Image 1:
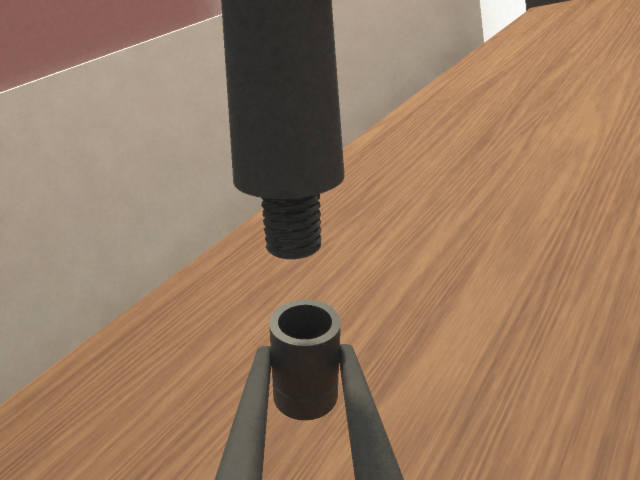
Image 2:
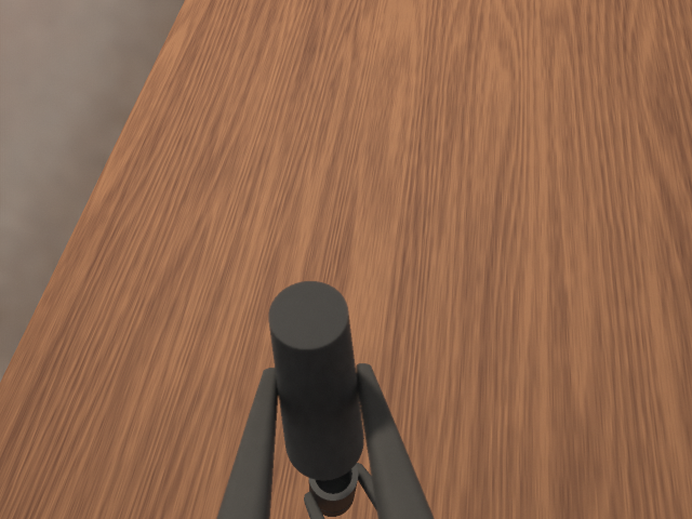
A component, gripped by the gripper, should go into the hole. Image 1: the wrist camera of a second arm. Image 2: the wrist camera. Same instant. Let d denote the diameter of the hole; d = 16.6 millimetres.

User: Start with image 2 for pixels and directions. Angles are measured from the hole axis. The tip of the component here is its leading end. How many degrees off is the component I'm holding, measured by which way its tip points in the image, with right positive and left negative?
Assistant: 2.7°

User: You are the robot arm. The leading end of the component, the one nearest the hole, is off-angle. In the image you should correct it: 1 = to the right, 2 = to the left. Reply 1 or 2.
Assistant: 2

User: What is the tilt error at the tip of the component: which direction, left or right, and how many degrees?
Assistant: Right, 2.7°

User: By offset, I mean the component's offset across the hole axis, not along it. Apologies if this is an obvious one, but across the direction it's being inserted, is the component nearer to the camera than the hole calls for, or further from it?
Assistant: nearer

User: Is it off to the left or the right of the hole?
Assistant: left
